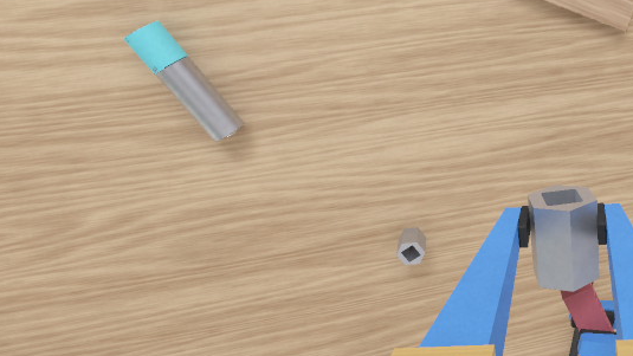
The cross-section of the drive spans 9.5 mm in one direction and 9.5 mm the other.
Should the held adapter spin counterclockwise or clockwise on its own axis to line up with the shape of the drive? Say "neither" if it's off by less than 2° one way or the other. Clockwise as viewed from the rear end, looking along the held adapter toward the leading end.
Clockwise

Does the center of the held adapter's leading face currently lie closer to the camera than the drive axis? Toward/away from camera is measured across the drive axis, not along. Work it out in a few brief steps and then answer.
Leading end at (565, 275), drive at (574, 285)
Gap along the axis ≈ 9.1 mm
Pushed straight on, it lands at (577, 298)
Its miss has a component of 13.4 px closer to the camera
Scale that way ≈ 1.8 px/mm
Offset = 13.4 / 1.8 = 7.4 mm
Final answer: Yes

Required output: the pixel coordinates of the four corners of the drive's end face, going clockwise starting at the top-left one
(558, 283), (586, 271), (591, 287), (562, 299)

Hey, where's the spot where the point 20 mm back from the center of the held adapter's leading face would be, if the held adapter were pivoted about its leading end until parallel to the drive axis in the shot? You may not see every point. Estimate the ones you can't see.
(538, 219)
